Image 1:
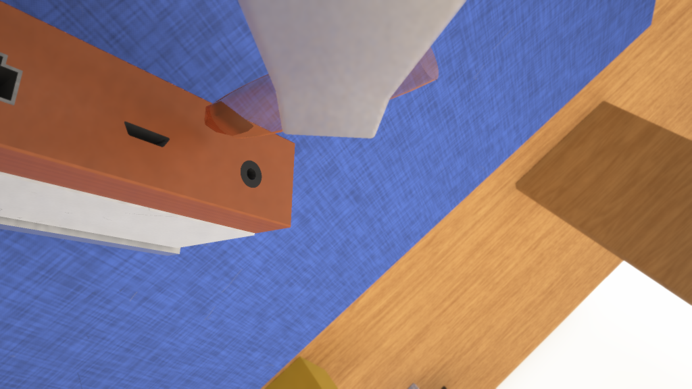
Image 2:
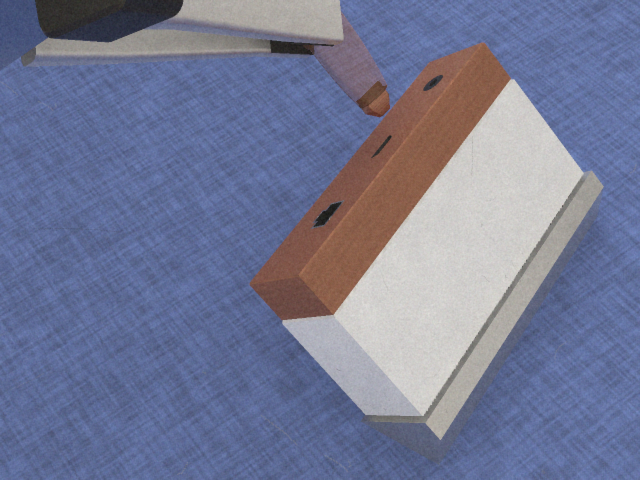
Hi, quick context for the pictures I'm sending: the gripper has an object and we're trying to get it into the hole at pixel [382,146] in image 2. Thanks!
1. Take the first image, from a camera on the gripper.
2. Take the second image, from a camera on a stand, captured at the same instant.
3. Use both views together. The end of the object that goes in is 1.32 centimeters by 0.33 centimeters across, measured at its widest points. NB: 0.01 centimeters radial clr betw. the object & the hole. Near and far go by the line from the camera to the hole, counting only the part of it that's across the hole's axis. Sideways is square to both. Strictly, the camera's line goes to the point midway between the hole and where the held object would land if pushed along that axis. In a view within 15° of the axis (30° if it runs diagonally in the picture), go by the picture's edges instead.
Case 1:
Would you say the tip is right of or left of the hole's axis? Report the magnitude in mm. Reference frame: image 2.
right, 8.7 mm
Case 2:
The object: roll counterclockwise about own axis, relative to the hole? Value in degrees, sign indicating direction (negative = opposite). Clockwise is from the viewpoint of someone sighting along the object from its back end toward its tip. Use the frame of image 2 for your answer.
-10
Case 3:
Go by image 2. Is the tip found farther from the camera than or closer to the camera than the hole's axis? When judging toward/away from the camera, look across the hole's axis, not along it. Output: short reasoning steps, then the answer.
Image 2: tip at [385, 112], hole at [382, 146]
Image 1: tip at [211, 126], hole at [147, 135]
Let g be the gap along the axis, d the offset away from image 2's camera, and s the offset to the right in image 2
s ≈ 8.7 mm
In image 2 it looks 9.3 mm out along the axis: 0.95 g + 0.3 d = 9.3
In image 1 it looks 17.3 mm out along the axis: 0.57 g + 0.8 d + 0.18 s = 17.3
Solving: g = 4.6 mm, d = 16.4 mm
Answer: farther
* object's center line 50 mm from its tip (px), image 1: [351, 79]
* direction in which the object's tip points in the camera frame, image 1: [-0.83, 0.15, 0.54]
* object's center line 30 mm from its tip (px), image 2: [339, 50]
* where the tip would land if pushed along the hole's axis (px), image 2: [392, 121]
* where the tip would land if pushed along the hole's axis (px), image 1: [201, 130]
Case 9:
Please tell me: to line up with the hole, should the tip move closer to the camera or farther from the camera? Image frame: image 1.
closer
